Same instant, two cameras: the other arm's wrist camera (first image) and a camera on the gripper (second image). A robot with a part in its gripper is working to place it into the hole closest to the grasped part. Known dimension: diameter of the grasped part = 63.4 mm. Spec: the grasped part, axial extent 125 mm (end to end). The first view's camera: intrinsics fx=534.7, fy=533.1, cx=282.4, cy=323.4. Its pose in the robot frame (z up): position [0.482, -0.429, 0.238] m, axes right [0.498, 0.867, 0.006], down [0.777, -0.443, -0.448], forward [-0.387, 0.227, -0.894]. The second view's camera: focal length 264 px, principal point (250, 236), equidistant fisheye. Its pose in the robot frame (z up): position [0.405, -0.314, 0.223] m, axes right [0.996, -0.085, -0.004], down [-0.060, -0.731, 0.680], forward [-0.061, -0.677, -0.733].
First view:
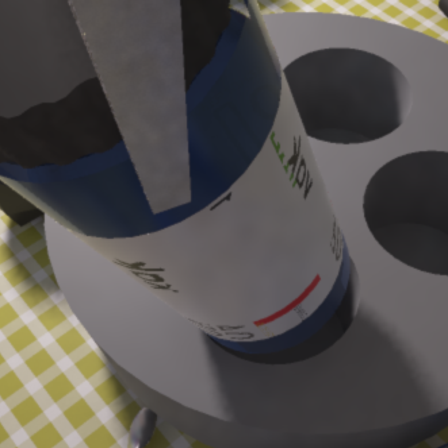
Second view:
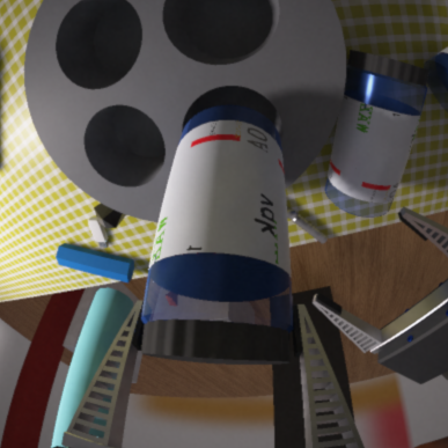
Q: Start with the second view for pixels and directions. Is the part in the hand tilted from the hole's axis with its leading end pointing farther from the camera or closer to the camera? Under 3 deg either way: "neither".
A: Closer

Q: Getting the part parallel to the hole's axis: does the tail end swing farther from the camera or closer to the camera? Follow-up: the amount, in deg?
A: Closer, 18 deg

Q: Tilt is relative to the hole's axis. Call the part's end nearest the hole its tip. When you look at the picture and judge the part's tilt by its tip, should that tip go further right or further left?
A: The tip should go further right.

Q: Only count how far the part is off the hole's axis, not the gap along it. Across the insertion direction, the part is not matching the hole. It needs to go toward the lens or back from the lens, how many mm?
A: Toward the lens, 3.0 mm.

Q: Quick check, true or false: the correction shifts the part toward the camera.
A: True

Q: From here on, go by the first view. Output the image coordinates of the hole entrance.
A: (275, 285)

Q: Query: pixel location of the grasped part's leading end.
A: (267, 274)

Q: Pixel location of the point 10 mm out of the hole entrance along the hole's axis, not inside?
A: (274, 272)

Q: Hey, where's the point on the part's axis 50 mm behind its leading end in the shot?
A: (216, 205)

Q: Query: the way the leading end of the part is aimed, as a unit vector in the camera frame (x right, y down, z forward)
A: [0.28, 0.32, 0.91]

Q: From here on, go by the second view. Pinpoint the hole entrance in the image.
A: (231, 134)

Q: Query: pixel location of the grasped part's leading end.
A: (230, 144)

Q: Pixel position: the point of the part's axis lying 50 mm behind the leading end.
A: (225, 208)

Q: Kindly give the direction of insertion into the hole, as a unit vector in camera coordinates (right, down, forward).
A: [0.00, -0.68, 0.73]

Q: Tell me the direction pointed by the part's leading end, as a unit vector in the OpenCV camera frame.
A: [0.01, -0.87, 0.49]

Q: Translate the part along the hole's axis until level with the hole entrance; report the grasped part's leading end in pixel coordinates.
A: (232, 138)

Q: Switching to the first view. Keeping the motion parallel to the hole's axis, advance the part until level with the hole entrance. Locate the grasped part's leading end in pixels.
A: (268, 288)

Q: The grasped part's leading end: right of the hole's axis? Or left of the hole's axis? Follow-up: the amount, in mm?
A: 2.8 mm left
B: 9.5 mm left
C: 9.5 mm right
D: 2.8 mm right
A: A

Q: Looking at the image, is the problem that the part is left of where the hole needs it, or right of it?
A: It's left of it.
